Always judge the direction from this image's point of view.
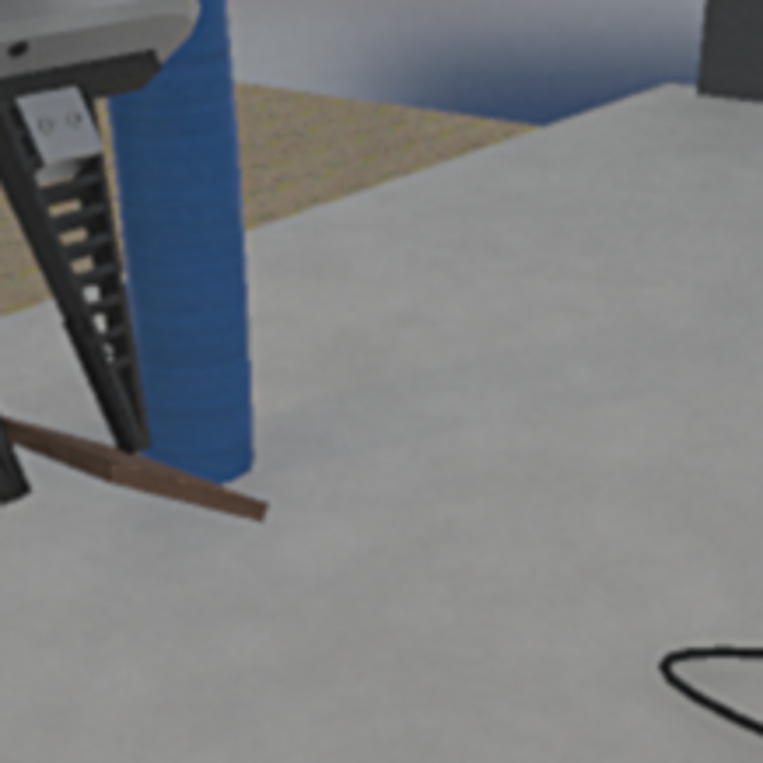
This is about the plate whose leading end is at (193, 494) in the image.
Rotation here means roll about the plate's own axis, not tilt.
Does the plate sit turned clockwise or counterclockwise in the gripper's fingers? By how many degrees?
clockwise, 30°
